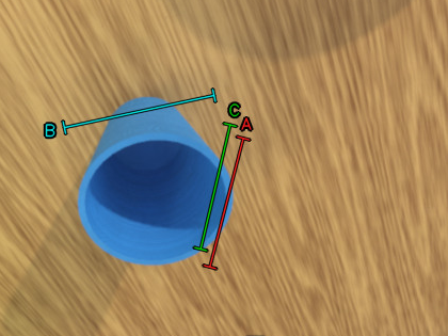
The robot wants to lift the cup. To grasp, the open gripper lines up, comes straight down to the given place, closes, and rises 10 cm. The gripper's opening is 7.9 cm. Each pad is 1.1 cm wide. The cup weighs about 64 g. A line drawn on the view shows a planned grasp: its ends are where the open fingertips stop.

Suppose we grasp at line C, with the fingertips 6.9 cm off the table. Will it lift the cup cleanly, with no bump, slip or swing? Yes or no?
No
